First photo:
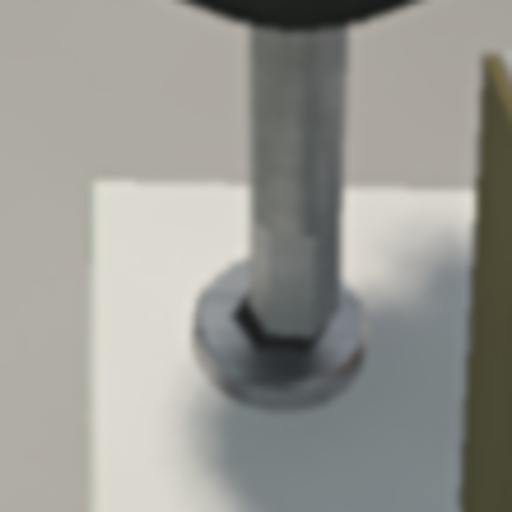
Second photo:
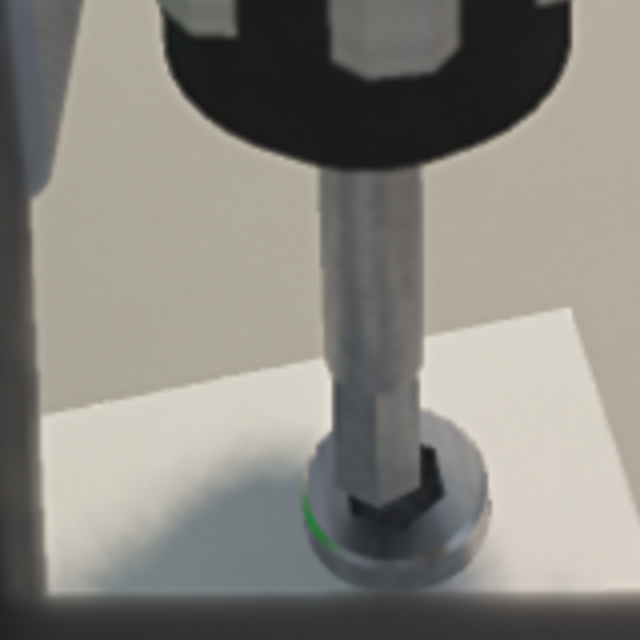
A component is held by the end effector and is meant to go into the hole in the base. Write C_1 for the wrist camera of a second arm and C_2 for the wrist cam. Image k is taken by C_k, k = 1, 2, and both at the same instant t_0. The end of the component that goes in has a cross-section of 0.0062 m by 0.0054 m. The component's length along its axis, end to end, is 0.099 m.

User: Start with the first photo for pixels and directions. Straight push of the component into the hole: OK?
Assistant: Not yet. Swing the component's top 5° right and 4° towards the camera, pivoting on its lower end. Turn it 10° counterclockwise, as seen from its top. Move the component 0.8 mm left and 0.9 mm away from the camera. Then slide it straight in.
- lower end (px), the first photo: x=294, y=310
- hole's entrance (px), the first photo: x=281, y=317
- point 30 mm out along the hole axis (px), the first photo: x=327, y=11
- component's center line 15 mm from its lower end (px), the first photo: x=296, y=150
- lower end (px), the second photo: x=377, y=471
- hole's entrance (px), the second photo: x=393, y=481
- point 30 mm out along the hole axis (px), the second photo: x=349, y=151
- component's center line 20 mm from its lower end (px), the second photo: x=371, y=231
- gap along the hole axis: 2.1 mm
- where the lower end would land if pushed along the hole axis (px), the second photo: x=380, y=492
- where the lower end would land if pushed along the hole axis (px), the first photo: x=291, y=329
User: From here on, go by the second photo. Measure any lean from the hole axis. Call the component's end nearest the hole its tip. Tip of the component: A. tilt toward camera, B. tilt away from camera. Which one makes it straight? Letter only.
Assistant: B
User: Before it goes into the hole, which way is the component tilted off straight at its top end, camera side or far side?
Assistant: Far side
